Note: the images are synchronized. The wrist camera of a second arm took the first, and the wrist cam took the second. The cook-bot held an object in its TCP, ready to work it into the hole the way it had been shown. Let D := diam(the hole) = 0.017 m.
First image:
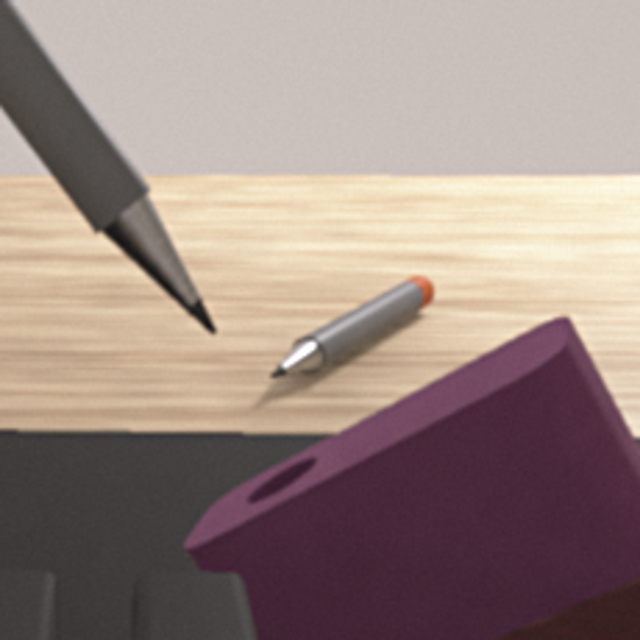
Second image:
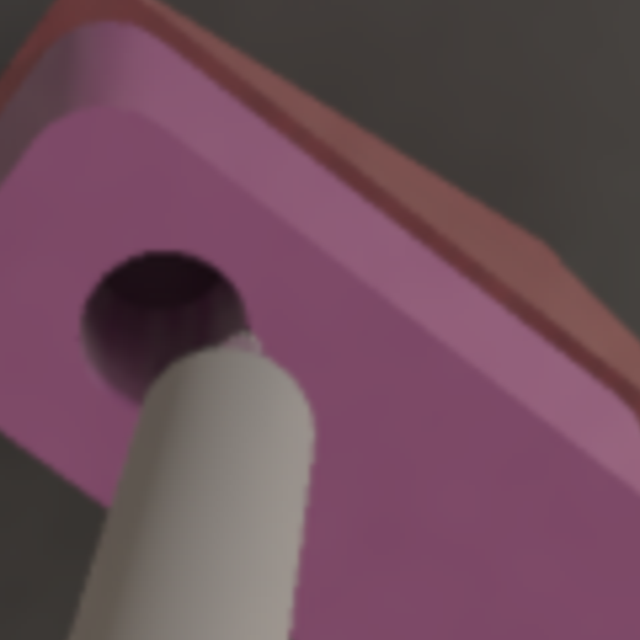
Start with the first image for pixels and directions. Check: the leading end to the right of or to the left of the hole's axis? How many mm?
4.2 mm right
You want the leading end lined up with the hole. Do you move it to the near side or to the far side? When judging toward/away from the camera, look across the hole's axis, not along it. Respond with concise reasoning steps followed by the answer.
The first image: leading end at [215, 333], hole at [281, 480]
The second image: leading end at [246, 338], hole at [164, 335]
Let g be the gap along the axis, d the offset away from the first image's camera, and s the offset to the right in the first image
s ≈ 4.2 mm
In the first image it looks 32.9 mm out along the axis: 0.98 g + 0.19 d = 32.9
In the second image it looks 0.6 mm out along the axis: 0.27 g - 0.91 d + 0.32 s = 0.6
Solving: g = 31.6 mm, d = 10.2 mm
So: near side
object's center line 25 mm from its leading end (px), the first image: [140, 233]
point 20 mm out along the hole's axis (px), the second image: [166, 394]
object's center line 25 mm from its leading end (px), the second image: [229, 417]
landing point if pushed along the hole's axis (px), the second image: [235, 248]
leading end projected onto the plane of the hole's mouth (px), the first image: [293, 461]
